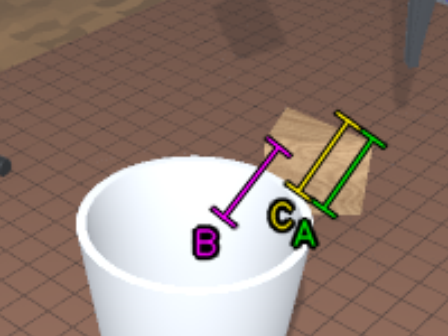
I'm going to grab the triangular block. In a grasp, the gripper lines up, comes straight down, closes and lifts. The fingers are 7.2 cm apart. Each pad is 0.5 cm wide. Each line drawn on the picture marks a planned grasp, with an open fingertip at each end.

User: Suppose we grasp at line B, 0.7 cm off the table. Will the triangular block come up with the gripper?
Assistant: No
